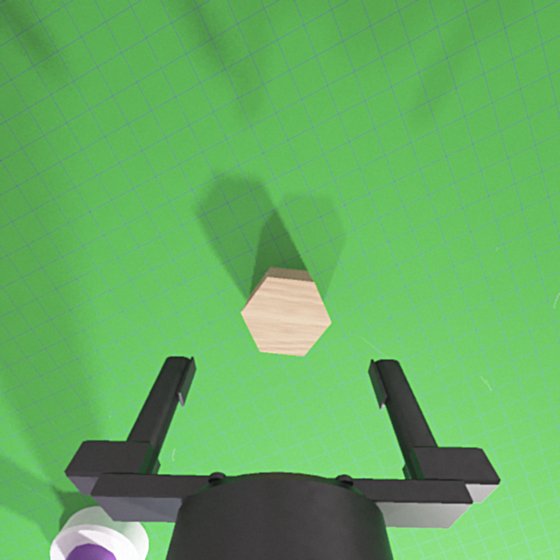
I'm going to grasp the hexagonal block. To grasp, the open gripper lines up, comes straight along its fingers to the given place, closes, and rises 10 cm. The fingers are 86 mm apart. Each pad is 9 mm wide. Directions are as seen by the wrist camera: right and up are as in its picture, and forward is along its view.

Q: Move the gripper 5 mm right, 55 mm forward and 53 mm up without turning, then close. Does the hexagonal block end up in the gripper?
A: No.

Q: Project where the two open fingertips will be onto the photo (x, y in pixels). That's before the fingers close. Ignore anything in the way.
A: [227, 262] and [349, 264]

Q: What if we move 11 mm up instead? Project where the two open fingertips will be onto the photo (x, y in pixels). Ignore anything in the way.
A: [195, 340] and [369, 343]

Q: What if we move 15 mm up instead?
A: [195, 332] and [369, 334]

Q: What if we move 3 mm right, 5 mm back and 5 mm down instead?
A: [198, 375] and [377, 378]

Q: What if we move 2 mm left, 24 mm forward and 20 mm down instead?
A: [204, 384] and [351, 386]
